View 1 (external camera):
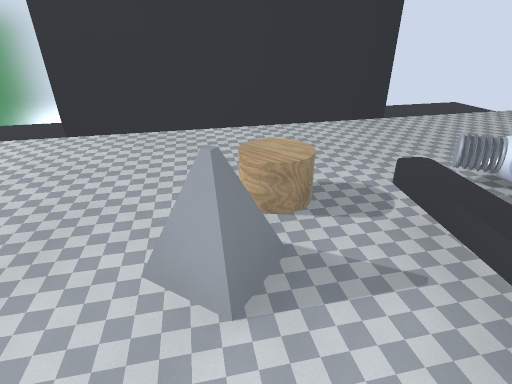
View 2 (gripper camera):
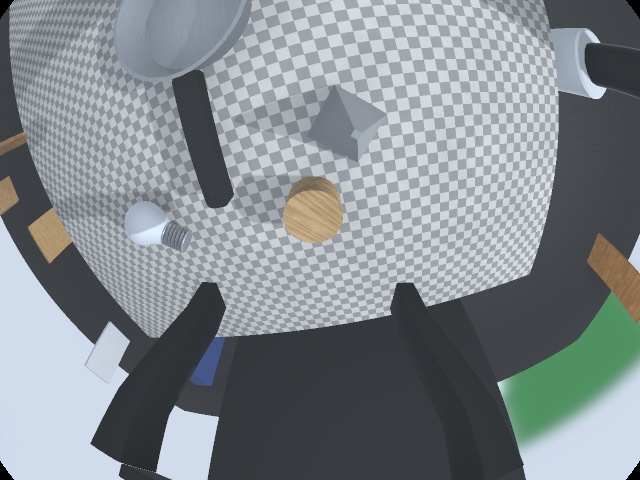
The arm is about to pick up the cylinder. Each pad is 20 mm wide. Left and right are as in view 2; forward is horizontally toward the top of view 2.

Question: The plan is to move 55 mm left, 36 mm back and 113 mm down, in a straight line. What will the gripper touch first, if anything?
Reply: The cylinder

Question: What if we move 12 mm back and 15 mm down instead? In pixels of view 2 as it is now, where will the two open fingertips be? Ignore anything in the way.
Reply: (233, 292) and (384, 293)

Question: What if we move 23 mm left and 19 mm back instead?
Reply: (197, 313) and (346, 320)

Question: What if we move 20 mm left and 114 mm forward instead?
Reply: (134, 78) and (378, 41)

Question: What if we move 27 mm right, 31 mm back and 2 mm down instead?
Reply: (277, 329) and (422, 324)

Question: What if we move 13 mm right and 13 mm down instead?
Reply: (248, 281) and (408, 279)

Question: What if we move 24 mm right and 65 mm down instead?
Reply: (279, 233) and (403, 232)

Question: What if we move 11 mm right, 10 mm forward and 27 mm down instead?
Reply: (248, 252) and (403, 251)

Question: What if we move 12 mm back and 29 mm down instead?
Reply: (239, 276) and (379, 276)
